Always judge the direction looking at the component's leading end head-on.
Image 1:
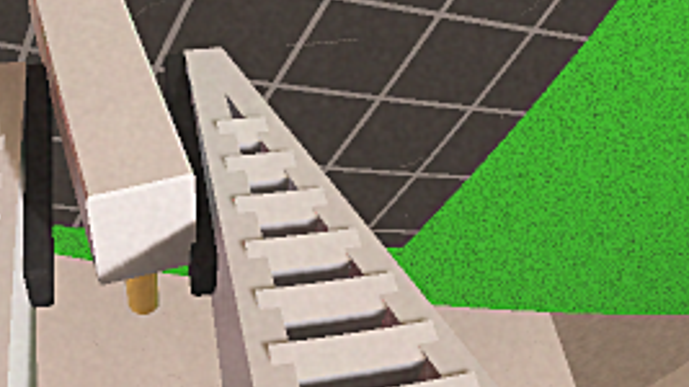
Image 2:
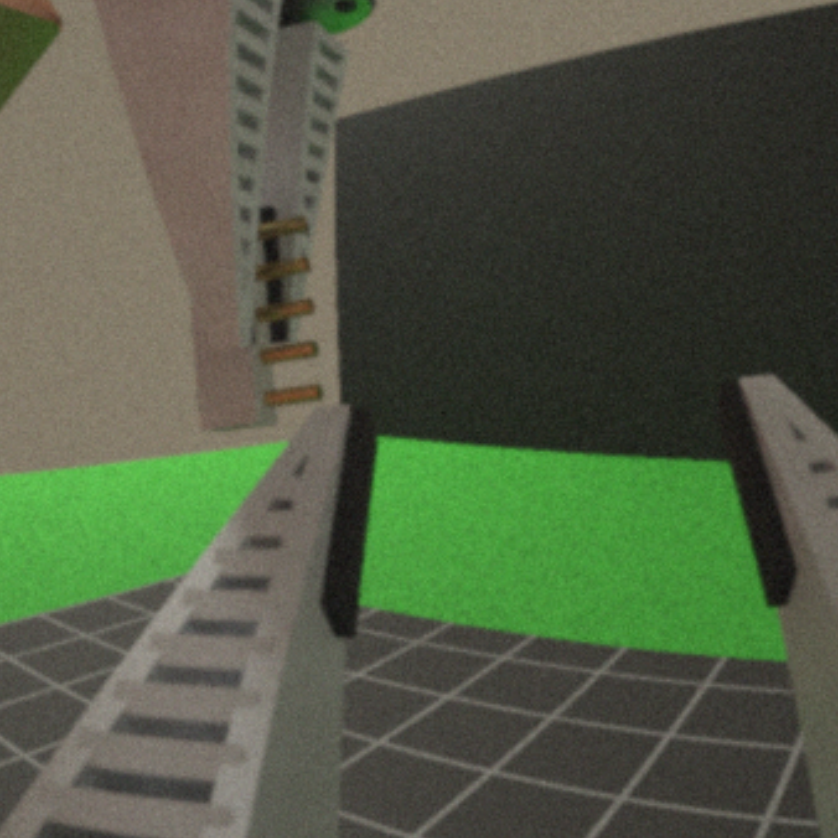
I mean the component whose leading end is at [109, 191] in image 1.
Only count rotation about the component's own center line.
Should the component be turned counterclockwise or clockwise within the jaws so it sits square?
Counterclockwise
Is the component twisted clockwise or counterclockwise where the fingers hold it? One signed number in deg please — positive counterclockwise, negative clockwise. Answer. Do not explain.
-10
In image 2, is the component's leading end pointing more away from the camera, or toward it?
Toward
